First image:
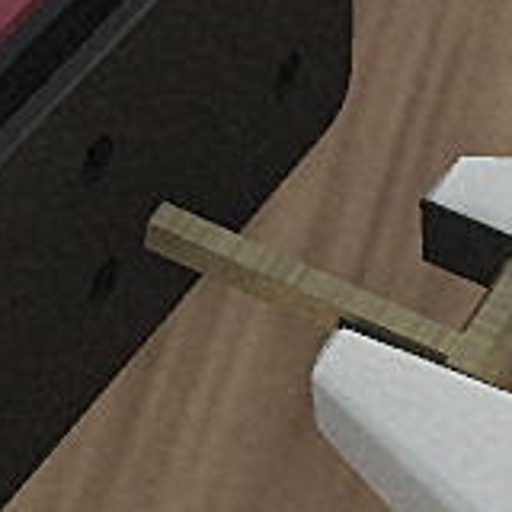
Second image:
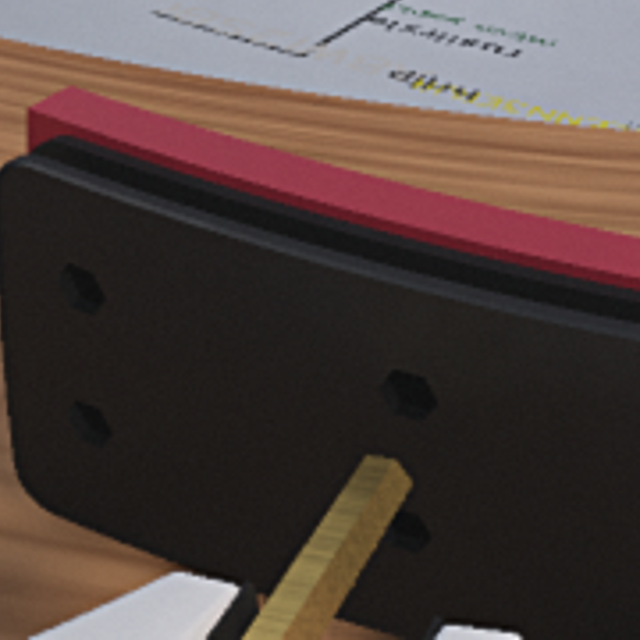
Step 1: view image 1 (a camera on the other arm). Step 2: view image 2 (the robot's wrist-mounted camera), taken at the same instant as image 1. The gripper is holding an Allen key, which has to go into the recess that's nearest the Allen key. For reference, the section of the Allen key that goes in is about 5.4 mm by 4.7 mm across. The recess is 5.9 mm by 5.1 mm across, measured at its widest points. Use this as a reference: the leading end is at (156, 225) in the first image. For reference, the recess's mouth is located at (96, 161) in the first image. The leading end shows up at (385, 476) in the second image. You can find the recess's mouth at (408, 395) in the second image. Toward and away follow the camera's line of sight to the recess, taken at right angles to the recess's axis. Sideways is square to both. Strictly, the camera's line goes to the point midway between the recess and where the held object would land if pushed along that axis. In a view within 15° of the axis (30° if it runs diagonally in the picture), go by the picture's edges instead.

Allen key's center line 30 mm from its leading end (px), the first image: (433, 349)
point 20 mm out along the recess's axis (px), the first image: (280, 241)
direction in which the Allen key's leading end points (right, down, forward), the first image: [-0.85, -0.40, 0.33]
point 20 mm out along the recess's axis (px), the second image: (329, 513)
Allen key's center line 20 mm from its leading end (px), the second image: (302, 607)
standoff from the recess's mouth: 6.3 mm
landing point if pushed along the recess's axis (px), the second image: (407, 441)
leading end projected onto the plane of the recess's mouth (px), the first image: (100, 200)
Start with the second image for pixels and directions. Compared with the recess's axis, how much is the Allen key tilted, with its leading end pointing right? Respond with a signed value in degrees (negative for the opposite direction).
0
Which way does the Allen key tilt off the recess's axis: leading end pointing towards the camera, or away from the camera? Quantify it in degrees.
0°
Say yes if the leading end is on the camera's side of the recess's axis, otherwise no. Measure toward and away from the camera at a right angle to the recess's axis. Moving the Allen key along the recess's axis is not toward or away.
no
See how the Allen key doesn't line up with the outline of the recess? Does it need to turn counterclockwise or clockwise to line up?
clockwise
